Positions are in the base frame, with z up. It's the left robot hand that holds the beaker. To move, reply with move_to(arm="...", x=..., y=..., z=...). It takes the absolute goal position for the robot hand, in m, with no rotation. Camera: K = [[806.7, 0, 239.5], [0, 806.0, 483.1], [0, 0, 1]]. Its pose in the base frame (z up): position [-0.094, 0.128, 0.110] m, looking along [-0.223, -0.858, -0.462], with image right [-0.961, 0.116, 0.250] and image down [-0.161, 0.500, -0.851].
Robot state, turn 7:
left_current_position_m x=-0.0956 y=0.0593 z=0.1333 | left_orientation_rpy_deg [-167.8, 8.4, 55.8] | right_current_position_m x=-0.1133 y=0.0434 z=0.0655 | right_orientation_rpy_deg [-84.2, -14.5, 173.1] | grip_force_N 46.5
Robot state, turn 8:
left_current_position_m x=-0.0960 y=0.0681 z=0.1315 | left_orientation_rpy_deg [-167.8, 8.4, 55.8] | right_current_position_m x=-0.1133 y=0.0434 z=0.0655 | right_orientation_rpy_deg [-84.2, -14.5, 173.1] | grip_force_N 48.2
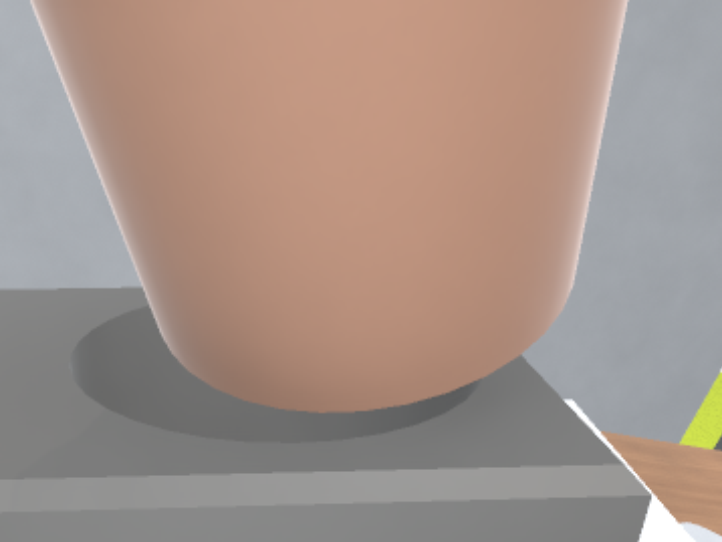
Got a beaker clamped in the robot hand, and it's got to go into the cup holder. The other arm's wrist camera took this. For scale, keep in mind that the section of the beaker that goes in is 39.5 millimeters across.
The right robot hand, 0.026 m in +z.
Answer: move_to(arm="right", x=-0.1133, y=0.0434, z=0.0915)
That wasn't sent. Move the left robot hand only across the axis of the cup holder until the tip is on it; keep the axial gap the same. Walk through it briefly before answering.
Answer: Now at x=-0.0960 y=0.0681 z=0.1315
Move by x=0.0071 y=-0.0017 z=-0.0019
x: -0.0960 + 0.0071 = -0.0889
y: 0.0681 - 0.0017 = 0.0664
z: 0.1315 - 0.0019 = 0.1296
Answer: move_to(arm="left", x=-0.0889, y=0.0664, z=0.1296)
